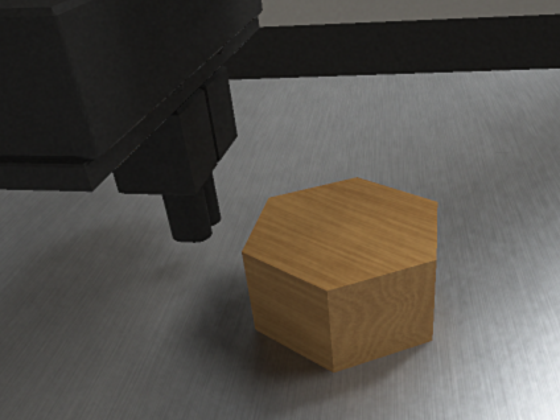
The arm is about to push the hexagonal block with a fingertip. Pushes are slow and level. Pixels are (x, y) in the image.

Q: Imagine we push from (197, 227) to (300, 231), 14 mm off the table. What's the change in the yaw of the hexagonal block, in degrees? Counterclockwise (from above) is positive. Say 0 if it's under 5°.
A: -6
